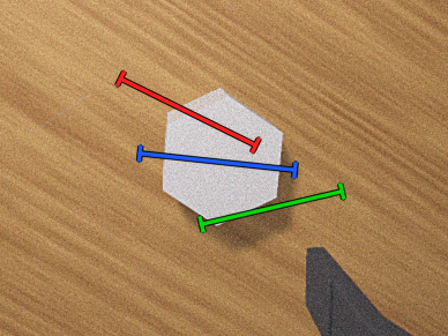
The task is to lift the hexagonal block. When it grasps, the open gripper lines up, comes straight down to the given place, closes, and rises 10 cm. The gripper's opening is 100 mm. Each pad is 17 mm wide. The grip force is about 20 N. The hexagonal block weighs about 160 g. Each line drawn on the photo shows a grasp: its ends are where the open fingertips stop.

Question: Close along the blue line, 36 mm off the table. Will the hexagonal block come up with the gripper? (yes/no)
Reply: yes
